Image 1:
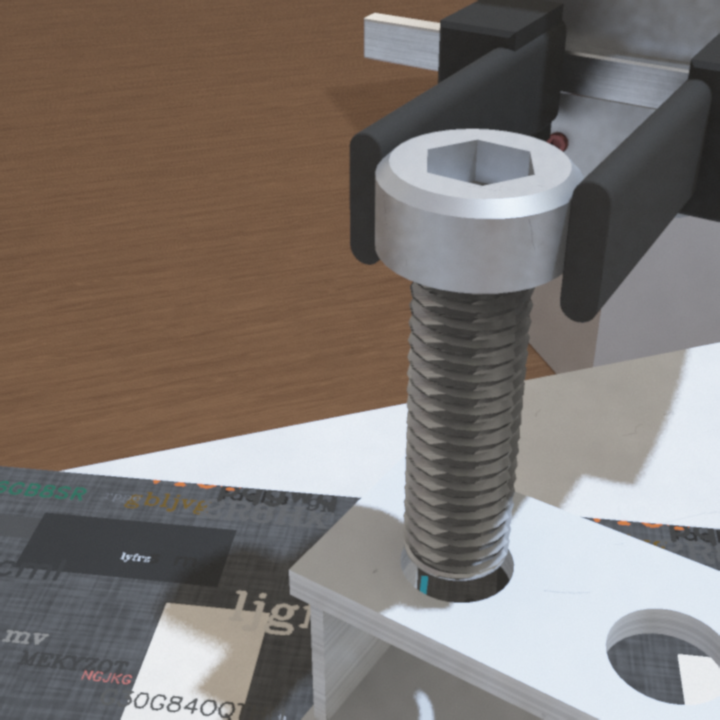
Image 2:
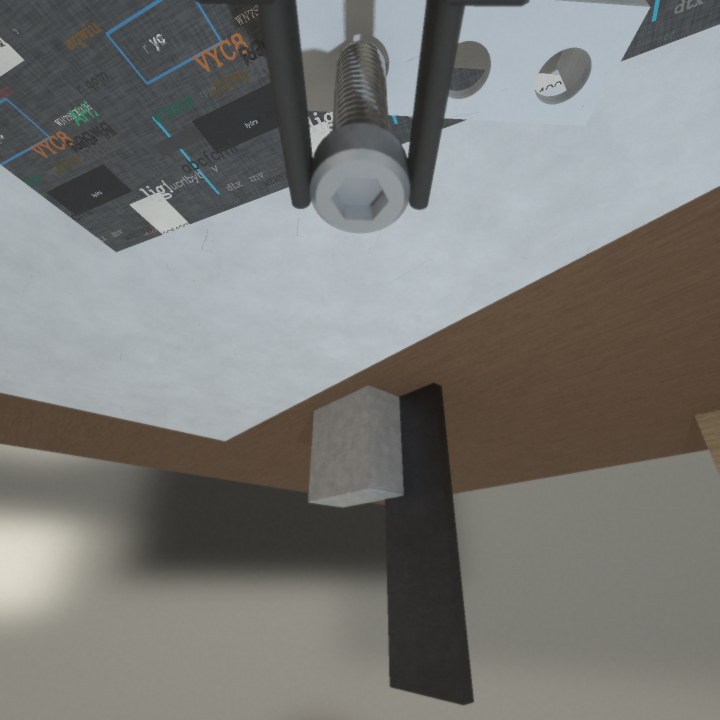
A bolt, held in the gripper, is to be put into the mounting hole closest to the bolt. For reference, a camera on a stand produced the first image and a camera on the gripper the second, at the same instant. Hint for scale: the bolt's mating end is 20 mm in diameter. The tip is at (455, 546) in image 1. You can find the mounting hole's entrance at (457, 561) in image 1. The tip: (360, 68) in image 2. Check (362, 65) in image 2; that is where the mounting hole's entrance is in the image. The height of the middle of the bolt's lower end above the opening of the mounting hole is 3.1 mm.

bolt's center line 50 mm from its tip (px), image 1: (470, 315)
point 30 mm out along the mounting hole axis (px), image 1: (465, 433)
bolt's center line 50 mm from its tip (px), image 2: (360, 146)
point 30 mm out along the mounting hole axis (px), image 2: (362, 108)
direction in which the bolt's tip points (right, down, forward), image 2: [0.00, -0.88, 0.48]
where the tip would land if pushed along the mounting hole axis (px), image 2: (360, 64)
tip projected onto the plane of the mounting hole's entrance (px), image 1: (454, 558)

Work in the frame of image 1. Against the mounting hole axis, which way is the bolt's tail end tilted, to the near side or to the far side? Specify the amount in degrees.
0°

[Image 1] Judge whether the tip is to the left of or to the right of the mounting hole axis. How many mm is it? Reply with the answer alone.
0 mm

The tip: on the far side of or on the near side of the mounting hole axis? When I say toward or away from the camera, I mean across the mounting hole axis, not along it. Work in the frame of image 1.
far side

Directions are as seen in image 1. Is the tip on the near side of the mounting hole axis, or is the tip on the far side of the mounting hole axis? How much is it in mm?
far side, 1 mm
